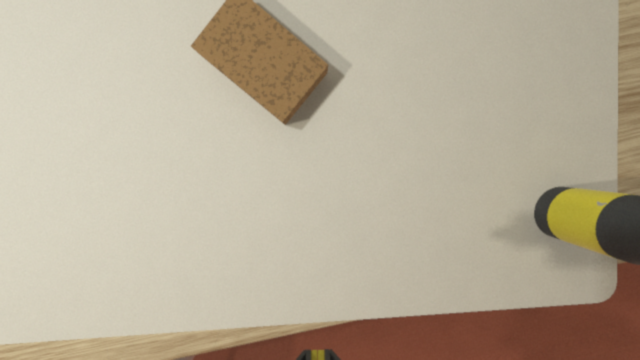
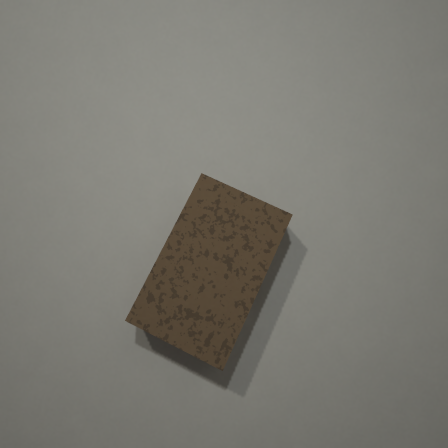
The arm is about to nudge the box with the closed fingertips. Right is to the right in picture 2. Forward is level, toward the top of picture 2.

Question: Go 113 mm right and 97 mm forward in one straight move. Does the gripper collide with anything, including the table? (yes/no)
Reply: no
